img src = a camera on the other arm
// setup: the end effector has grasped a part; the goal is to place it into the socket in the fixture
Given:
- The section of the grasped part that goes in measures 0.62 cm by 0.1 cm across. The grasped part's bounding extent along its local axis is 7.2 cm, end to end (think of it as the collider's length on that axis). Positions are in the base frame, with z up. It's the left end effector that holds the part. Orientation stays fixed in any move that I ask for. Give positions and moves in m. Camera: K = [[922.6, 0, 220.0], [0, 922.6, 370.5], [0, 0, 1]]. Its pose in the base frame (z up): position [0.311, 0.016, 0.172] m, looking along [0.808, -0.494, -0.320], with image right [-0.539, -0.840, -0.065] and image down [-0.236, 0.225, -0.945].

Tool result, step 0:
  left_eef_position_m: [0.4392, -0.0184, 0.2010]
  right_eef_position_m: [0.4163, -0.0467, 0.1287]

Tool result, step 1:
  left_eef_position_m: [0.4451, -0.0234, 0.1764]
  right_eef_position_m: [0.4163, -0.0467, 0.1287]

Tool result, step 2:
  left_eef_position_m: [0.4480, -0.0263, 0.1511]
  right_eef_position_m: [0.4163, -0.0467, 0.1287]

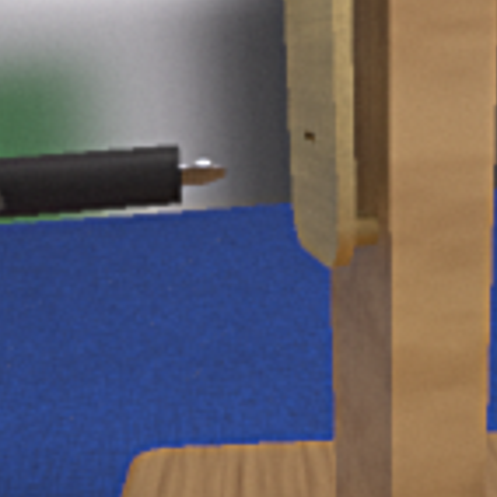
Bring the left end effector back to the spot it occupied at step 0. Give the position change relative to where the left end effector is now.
[-0.0088, 0.0079, 0.0499]
